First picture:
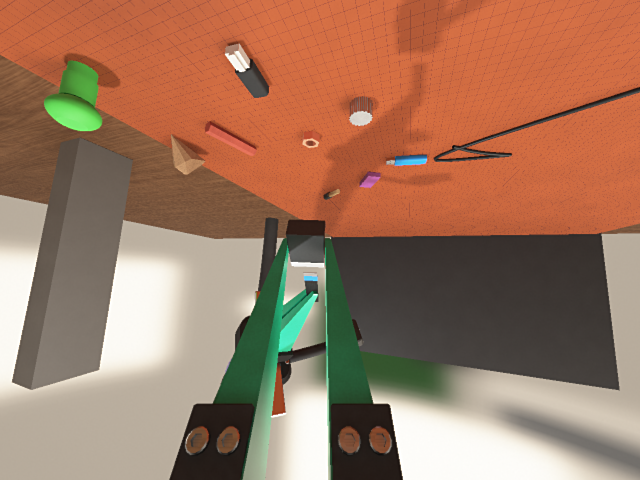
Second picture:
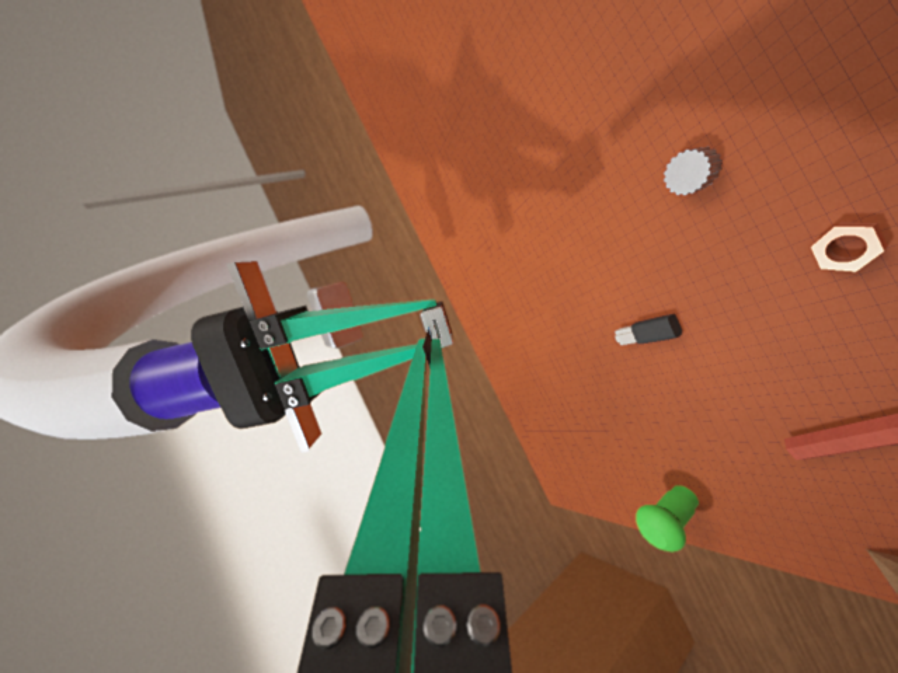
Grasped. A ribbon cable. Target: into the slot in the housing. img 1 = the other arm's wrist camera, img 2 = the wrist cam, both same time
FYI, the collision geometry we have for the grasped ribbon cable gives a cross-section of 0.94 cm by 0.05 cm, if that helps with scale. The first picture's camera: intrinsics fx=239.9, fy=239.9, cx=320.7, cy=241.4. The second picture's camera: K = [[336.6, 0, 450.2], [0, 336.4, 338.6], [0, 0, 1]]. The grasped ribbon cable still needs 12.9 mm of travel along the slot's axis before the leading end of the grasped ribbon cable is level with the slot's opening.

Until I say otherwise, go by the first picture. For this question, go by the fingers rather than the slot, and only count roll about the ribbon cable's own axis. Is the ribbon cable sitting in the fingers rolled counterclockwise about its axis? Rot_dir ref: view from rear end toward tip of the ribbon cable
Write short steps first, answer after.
Across its tip, its midline runs from [303, 272] to [317, 273]
Square in the fingers, that would run from [303, 274] to [316, 271]
So it's rolled about 16° counterclockwise
=> Yes
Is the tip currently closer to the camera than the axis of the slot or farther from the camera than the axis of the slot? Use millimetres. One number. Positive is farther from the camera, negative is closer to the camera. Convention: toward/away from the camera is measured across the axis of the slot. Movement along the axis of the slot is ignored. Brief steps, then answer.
Tip at [310, 272], slot at [308, 259]
Gap along the axis ≈ 12.9 mm
Pushed straight in, it lands at [309, 261]
Its miss has a component of 2.6 px closer to the camera
Scale that way ≈ 1.26 px/mm
Offset = 2.6 / 1.26 = 2.1 mm
=> -2.1
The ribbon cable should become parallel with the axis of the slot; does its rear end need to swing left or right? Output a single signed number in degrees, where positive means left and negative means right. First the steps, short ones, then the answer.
Tip at [310, 272]
20 mm back along its center line: [311, 287]
If it were straight, that would be at [311, 287]
The difference has a component of 0.3 px right
At about 1.34 px/mm, that's 0.3 / 1.34 = 0.2 mm
Its rear end leans asin(0.2 / 20) = 1° that way, so its tip points left
=> +1
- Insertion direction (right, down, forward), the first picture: [-0.01, -0.64, -0.77]
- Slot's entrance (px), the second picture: [437, 329]
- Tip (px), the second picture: [432, 334]
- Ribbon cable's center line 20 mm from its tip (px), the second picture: [429, 343]
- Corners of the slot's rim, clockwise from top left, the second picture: [432, 320], [435, 319], [441, 338], [438, 339]
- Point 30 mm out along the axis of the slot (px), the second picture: [435, 342]
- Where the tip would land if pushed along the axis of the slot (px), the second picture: [433, 329]
